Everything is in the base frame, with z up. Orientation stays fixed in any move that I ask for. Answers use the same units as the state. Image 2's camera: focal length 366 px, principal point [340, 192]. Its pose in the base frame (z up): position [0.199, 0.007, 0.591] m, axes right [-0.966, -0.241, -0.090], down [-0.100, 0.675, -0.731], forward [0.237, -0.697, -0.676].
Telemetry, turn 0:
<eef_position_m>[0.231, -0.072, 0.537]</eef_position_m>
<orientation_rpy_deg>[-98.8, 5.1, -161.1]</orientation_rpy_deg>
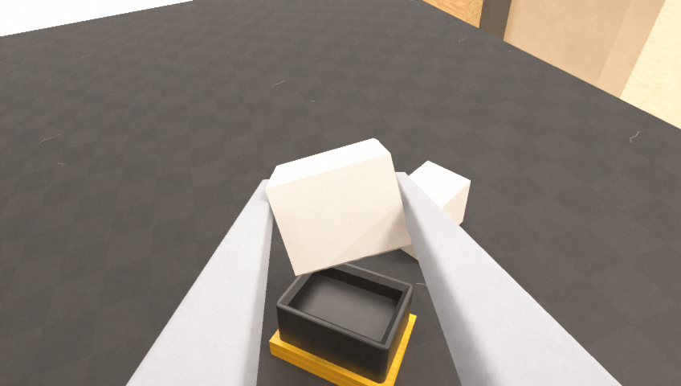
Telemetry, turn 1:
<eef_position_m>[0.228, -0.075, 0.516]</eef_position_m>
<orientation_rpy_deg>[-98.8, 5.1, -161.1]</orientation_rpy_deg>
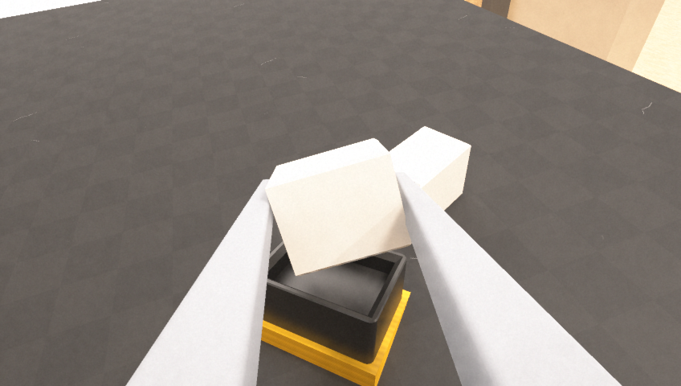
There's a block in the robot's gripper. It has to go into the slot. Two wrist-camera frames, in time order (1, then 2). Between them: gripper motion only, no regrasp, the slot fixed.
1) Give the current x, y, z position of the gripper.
[0.228, -0.075, 0.516]
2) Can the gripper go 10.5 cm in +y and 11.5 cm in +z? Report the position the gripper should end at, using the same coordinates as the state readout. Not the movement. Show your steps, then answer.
Now at [0.228, -0.075, 0.516]
Move by [0.000, 0.105, 0.115]
x: 0.228 + 0.000 = 0.228
y: -0.075 + 0.105 = 0.030
z: 0.516 + 0.115 = 0.631
Final answer: [0.228, 0.030, 0.631]
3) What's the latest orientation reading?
[-98.8, 5.1, -161.1]
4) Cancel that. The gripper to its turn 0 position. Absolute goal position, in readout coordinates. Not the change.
[0.231, -0.072, 0.537]
